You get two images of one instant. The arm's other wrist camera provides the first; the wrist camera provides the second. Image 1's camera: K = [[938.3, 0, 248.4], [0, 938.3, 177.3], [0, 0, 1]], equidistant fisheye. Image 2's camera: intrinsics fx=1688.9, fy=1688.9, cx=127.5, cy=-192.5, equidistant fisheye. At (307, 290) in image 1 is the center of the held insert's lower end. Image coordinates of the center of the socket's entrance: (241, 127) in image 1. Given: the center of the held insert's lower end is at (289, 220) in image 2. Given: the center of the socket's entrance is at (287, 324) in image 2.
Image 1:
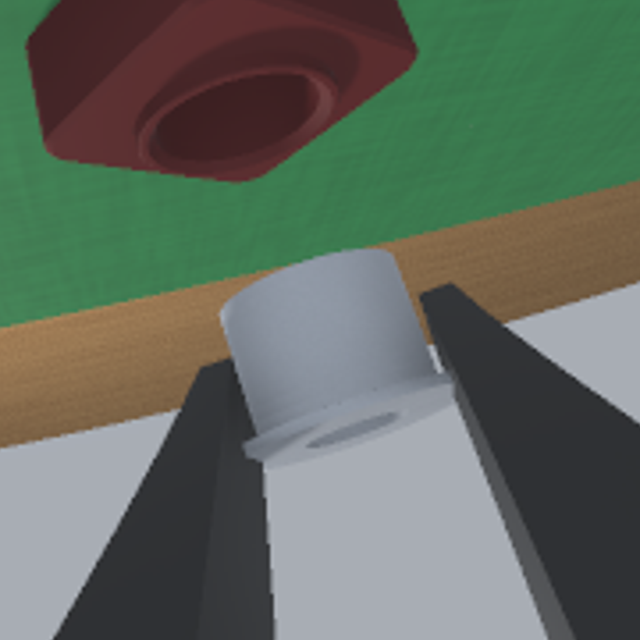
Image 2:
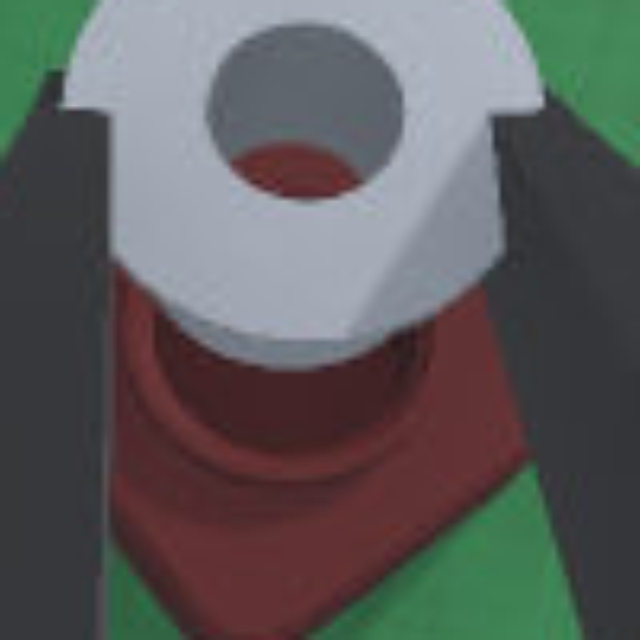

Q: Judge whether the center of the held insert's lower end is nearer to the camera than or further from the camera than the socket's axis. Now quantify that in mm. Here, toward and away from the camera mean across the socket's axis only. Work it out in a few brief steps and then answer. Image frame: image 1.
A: Image 1: leading end at (307, 290), socket at (241, 127)
Image 2: leading end at (289, 220), socket at (287, 324)
Let g be the gap along the axis, d the offset away from image 1's camera, and s the offset to the right in image 1
s ≈ 2.8 mm
In image 1 it looks 31.8 mm out along the axis: 0.89 g + 0.45 d = 31.8
In image 2 it looks 10.9 mm out along the axis: 0.34 g + 0.92 d - 0.19 s = 10.9
Solving: g = 36.2 mm, d = -1.0 mm
So: 1.0 mm nearer
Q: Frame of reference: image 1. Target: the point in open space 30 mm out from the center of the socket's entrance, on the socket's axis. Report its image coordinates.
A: (284, 266)
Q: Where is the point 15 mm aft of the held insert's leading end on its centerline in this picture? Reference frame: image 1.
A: (334, 366)
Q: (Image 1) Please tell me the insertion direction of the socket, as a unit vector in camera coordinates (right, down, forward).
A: [-0.27, -0.87, 0.40]
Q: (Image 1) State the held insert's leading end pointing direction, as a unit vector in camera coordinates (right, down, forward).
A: [-0.29, -0.86, 0.41]
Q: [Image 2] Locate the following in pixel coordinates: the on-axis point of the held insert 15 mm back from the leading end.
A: (297, 162)
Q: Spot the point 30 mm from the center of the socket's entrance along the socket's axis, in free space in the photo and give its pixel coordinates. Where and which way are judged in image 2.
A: (310, 236)
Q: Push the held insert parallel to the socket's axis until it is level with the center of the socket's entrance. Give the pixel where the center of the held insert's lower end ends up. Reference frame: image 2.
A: (265, 328)
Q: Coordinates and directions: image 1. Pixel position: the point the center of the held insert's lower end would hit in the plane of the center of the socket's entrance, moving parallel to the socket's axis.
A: (254, 121)
